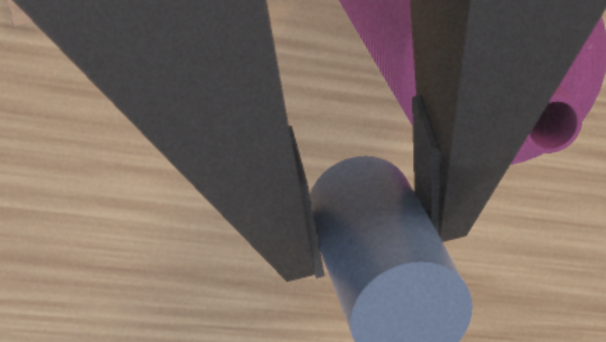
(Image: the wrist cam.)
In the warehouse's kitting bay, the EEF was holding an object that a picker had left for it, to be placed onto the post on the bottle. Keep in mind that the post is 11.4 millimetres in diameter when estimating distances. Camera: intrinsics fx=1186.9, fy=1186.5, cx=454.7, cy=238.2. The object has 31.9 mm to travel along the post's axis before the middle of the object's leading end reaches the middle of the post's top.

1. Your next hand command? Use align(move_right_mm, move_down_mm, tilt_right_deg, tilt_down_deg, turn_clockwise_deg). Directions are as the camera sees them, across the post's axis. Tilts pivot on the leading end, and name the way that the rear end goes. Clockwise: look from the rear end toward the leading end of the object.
align(41.8, 6.0, -1, 0, 0)
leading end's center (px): (359, 203)
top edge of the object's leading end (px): (357, 155)
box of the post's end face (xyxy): [523, 96, 582, 153]
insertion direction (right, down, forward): [-0.26, -0.48, 0.84]
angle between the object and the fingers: 58 degrees
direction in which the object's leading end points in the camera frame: [-0.27, -0.47, 0.84]
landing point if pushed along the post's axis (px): (323, 119)
